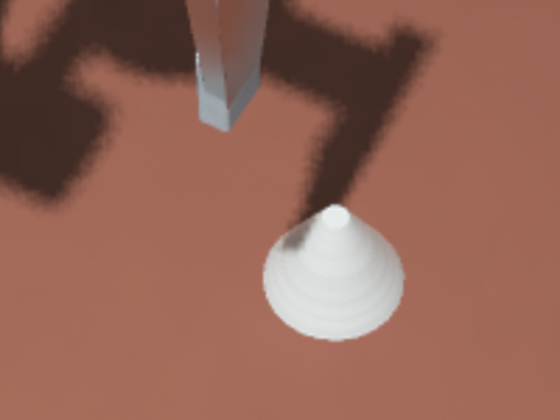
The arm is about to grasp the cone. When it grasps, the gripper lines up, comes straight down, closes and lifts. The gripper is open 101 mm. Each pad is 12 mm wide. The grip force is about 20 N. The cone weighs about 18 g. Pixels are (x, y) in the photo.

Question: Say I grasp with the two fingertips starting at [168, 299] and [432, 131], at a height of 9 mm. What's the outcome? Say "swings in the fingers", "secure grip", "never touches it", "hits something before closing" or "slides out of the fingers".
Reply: slides out of the fingers
